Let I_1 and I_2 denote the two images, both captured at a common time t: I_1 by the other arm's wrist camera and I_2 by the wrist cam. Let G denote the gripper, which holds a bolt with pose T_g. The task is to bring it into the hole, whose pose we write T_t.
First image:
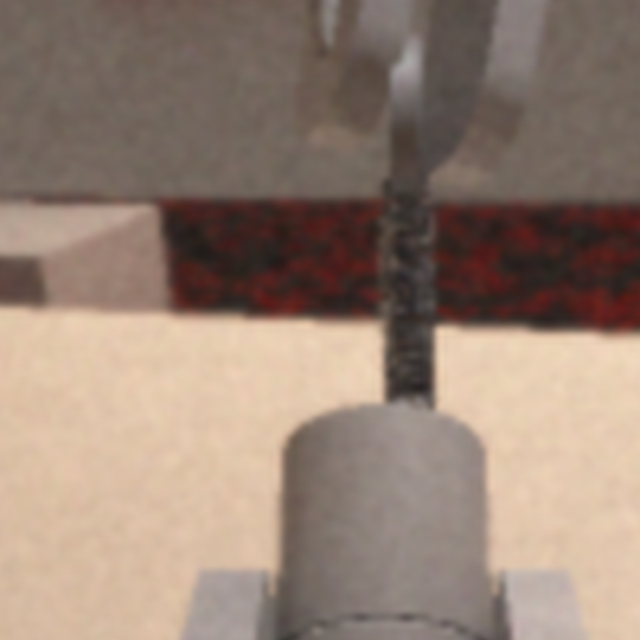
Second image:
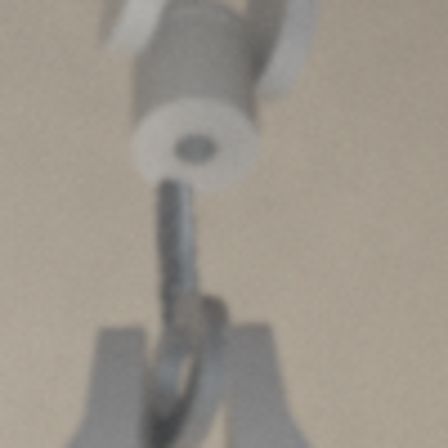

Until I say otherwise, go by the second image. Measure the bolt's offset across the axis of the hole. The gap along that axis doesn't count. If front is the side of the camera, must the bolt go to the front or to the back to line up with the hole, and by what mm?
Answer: To the front, 1 mm.
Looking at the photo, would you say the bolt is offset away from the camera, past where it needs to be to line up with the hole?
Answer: Yes
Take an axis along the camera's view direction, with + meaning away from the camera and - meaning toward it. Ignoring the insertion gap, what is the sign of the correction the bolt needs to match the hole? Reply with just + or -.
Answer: -
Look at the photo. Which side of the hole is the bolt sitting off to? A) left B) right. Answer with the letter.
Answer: A
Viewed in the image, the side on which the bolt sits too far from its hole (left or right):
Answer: Left
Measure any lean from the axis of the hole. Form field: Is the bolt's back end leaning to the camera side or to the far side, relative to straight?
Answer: The back end leans 3° to the camera side.
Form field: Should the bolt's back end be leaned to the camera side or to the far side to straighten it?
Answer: The back end should be leaned 3° to the far side.
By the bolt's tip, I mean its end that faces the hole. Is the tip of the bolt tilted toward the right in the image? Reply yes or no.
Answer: no
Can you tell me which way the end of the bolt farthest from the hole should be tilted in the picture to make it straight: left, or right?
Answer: Left
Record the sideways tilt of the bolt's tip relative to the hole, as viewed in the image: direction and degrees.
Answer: Left, 2°
